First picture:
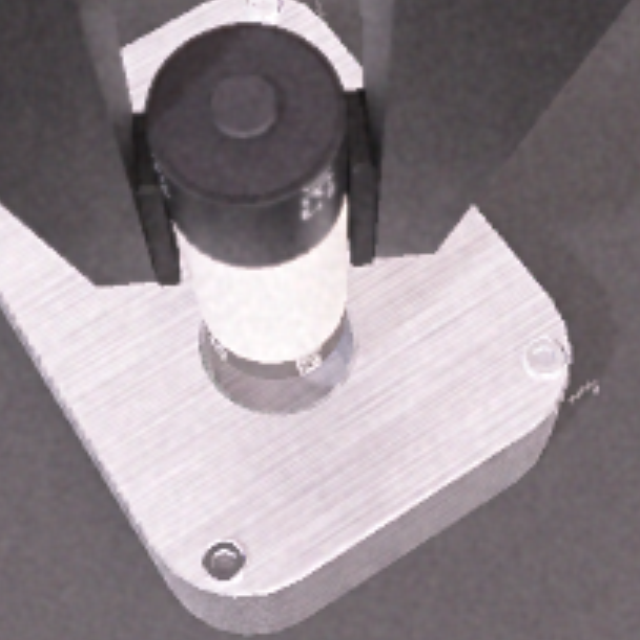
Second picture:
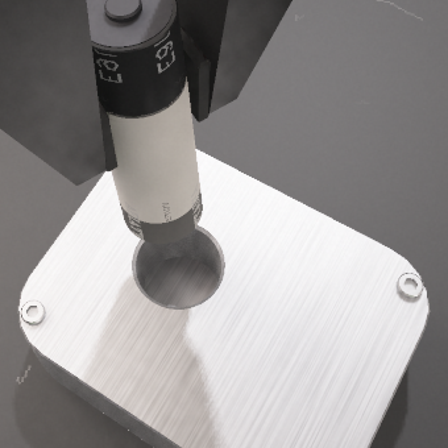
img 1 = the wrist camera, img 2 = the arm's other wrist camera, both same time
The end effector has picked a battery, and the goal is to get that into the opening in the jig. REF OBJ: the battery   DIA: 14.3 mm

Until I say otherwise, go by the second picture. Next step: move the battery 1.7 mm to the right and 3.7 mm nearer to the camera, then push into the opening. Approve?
No. Swing the battery's rear end 2° to the right and 7° nearer to the camera, pivoting on its lower end. Then make that move, and push it straight in.
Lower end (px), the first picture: [275, 311]
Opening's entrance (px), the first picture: [278, 339]
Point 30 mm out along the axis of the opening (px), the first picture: [265, 218]
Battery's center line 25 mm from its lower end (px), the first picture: [262, 229]
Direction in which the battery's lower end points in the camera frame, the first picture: [0.08, 0.37, 0.93]
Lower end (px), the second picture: [162, 209]
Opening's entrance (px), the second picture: [178, 263]
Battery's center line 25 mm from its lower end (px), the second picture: [146, 124]
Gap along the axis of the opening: 17.2 mm
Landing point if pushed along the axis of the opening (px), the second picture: [167, 246]
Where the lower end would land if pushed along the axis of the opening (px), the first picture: [282, 373]
